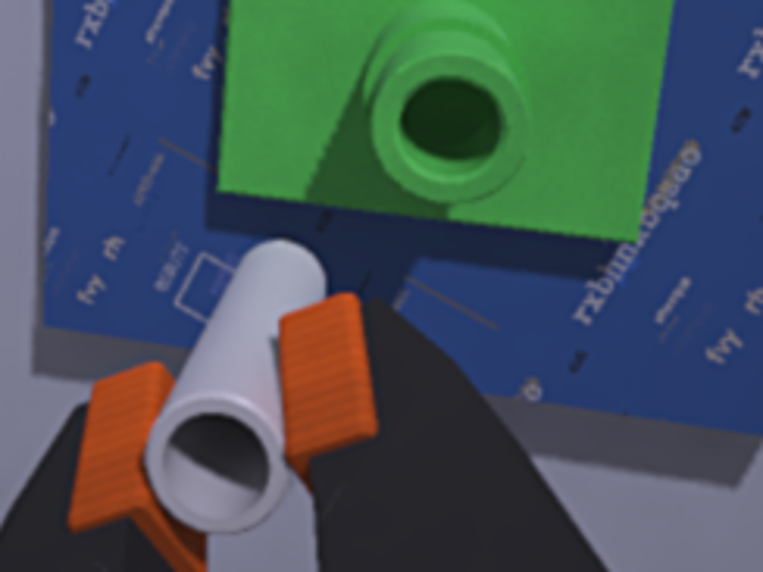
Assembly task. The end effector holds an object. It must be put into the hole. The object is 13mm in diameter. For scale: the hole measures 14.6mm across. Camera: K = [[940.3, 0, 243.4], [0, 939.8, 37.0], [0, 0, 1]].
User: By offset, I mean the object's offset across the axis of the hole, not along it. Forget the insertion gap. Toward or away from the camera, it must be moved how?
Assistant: Toward the camera
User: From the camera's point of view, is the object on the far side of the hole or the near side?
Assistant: The far side
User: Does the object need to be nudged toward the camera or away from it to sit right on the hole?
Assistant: Toward it
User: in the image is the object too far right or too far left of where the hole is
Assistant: too far left
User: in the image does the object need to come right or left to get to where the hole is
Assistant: right
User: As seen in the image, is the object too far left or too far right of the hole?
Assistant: Too far left
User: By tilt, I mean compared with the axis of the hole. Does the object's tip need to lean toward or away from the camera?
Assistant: It needs to lean toward the camera.
